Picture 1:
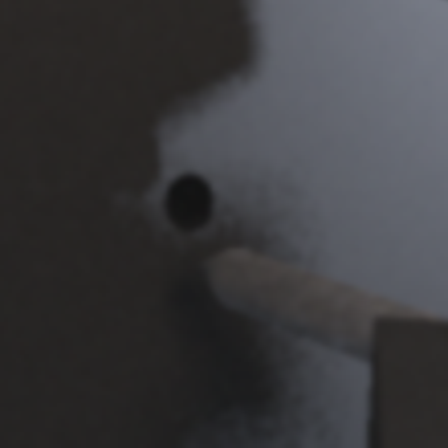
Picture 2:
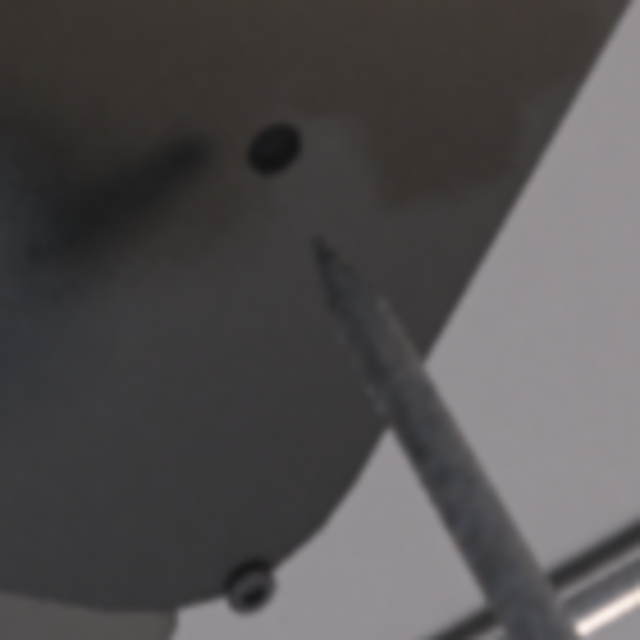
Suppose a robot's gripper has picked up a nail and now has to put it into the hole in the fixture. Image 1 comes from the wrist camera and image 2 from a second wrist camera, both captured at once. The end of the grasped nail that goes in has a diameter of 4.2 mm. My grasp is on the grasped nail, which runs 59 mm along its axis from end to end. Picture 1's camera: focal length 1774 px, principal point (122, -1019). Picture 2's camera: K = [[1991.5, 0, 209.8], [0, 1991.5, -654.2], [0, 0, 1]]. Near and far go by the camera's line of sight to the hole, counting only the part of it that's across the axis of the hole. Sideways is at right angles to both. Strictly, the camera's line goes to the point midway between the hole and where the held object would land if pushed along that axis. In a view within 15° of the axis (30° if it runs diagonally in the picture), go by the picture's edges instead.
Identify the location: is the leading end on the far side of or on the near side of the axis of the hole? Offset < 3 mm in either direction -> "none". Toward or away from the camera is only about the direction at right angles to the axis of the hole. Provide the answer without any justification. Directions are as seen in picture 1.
none
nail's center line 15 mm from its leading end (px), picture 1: (283, 296)
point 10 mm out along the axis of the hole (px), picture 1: (203, 246)
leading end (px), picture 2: (315, 237)
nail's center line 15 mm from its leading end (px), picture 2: (420, 421)
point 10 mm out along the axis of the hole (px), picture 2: (323, 229)

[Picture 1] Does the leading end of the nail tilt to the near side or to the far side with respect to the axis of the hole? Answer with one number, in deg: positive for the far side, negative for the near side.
4.6

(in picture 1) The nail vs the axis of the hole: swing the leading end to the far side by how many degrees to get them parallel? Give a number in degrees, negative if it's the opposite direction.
-4.6

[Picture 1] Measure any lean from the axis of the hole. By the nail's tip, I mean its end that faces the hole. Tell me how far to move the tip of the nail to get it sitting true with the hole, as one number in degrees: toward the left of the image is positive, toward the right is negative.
-20.9°

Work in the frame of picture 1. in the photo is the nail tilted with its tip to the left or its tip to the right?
left

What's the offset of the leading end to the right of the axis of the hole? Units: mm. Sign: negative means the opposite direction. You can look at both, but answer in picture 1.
-0.6
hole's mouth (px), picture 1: (189, 202)
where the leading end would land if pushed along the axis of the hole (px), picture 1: (187, 216)
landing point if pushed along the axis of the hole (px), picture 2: (262, 148)
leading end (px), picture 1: (203, 266)
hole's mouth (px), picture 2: (274, 149)
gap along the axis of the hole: 11.0 mm

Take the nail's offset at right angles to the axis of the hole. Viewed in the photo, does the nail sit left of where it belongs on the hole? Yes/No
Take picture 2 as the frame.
Yes

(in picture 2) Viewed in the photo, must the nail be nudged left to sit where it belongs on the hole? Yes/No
No
